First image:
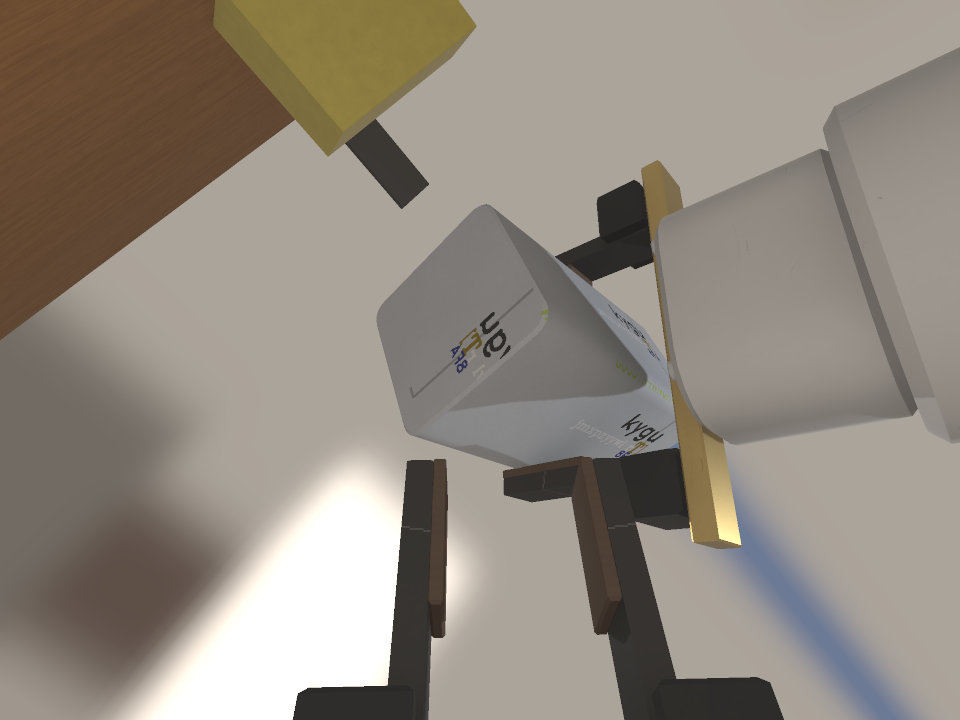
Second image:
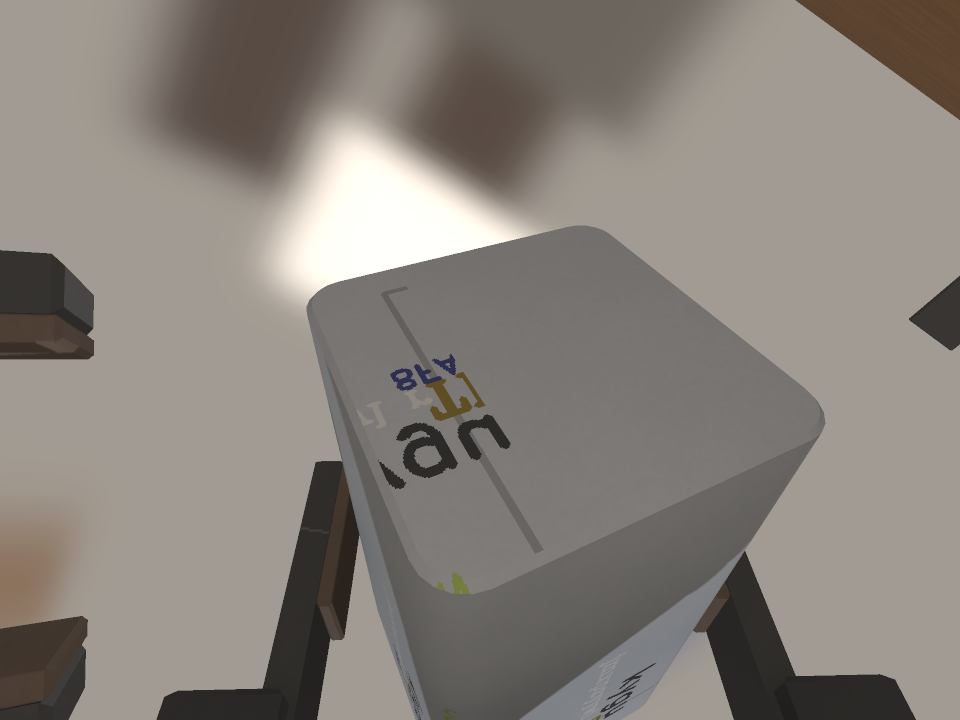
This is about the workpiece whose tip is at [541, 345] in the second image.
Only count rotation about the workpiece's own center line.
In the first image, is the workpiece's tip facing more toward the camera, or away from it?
toward
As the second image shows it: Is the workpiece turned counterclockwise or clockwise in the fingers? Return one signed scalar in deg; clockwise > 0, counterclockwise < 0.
-24.2
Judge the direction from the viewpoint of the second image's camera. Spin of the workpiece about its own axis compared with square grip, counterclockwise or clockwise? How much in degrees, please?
counterclockwise, 24.2°
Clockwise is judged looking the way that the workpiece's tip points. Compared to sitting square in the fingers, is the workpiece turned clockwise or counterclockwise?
clockwise
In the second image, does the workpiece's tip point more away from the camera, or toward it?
toward
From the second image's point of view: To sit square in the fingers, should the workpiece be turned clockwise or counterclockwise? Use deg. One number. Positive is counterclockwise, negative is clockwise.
-24.2
